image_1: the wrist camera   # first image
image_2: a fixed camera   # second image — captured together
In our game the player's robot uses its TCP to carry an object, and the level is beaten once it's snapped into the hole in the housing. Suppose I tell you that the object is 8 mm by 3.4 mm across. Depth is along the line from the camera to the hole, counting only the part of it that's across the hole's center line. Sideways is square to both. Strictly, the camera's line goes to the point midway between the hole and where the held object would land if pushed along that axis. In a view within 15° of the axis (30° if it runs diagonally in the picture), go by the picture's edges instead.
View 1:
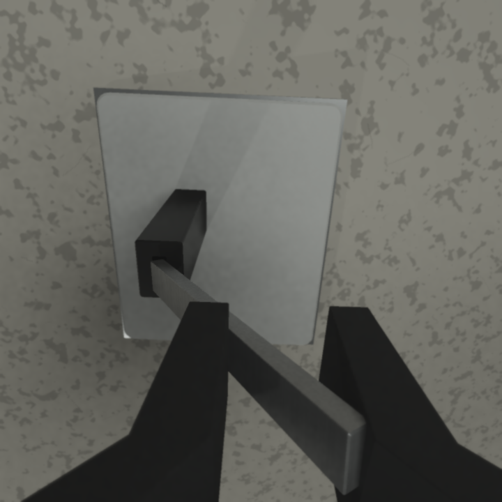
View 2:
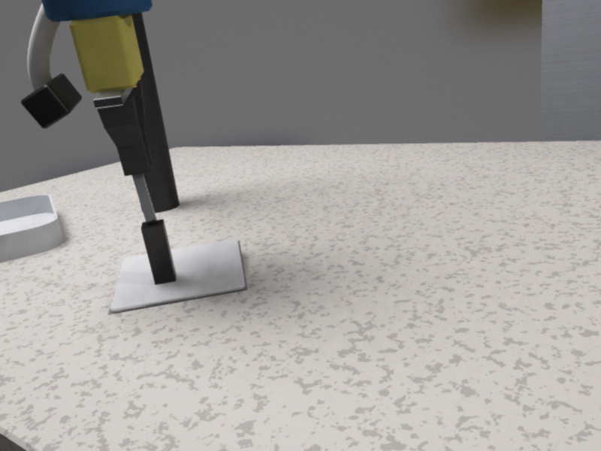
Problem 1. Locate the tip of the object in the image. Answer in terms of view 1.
[158, 274]
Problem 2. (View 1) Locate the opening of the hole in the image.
[160, 271]
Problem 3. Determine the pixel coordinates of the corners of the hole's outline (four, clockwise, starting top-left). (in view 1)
[151, 256], [166, 256], [168, 285], [154, 284]
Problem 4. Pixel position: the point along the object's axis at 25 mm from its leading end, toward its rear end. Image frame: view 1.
[197, 311]
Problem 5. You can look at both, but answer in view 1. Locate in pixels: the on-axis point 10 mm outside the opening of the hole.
[150, 290]
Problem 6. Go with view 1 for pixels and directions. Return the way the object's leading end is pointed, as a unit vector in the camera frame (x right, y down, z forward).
[-0.52, -0.24, 0.82]
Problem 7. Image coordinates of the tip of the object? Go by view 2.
[151, 220]
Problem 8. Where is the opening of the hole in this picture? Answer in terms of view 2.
[152, 223]
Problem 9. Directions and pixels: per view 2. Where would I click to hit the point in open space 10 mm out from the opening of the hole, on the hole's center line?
[149, 211]
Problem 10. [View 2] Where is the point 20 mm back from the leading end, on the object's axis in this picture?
[144, 196]
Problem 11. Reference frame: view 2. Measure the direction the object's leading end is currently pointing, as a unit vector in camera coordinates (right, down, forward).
[0.31, 0.95, -0.09]
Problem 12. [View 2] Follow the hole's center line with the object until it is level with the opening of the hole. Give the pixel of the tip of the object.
[152, 223]
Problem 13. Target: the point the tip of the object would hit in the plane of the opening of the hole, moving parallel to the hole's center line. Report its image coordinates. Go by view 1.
[160, 270]
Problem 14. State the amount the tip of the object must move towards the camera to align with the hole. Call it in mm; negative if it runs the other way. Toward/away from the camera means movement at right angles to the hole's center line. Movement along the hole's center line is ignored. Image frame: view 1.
-0.1
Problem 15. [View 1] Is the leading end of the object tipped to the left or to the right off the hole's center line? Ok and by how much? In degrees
Left, 24 degrees
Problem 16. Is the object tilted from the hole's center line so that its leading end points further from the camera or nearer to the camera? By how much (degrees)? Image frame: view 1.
Further, 23 degrees
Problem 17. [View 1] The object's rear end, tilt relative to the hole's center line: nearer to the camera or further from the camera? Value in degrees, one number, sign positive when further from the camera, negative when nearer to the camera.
-23
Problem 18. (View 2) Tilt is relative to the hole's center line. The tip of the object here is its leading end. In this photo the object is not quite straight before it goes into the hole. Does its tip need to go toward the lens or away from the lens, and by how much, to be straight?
Away from the lens, 33°
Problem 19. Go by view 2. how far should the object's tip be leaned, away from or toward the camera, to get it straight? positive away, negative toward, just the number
+33°
